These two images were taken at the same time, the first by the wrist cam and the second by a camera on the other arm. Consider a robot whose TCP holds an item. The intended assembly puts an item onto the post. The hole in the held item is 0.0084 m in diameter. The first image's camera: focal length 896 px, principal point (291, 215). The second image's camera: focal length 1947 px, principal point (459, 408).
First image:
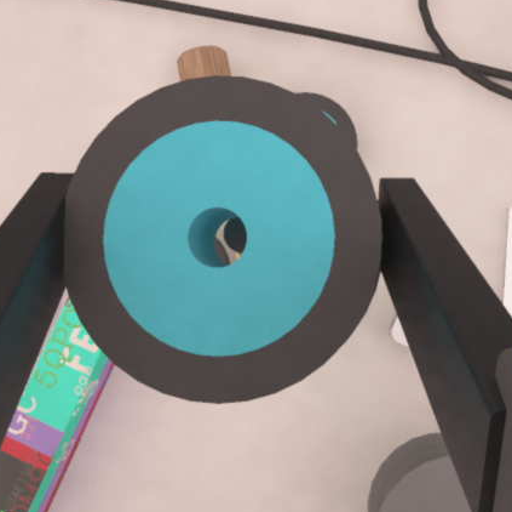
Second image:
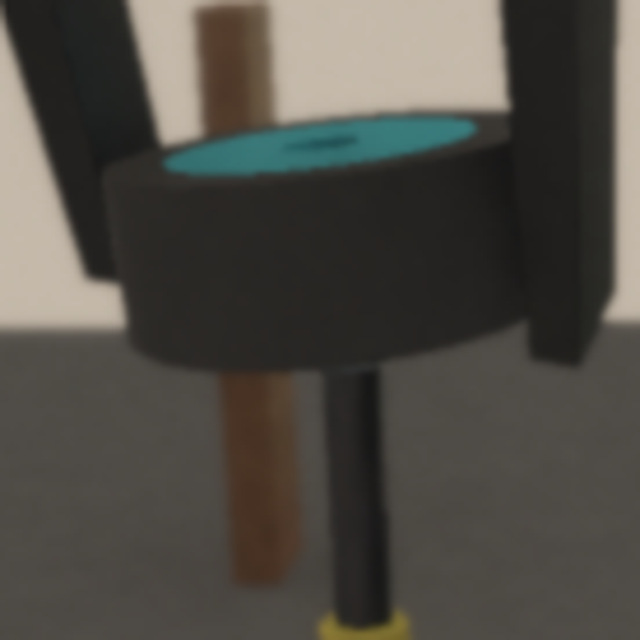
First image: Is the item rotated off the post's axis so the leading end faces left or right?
Right

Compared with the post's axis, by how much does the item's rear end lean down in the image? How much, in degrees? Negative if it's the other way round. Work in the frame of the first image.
2

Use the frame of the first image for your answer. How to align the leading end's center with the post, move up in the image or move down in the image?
Up
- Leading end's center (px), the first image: (240, 242)
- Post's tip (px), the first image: (242, 233)
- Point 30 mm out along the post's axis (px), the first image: (217, 211)
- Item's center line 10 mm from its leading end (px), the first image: (228, 240)
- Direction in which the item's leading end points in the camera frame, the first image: [0.12, 0.07, 0.99]
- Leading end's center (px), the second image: (342, 317)
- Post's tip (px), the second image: (350, 365)
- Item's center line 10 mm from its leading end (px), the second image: (330, 225)
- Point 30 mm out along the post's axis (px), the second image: (336, 87)
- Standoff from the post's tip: 0.59 cm
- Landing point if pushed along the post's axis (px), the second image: (345, 370)
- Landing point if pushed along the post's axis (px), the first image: (244, 245)
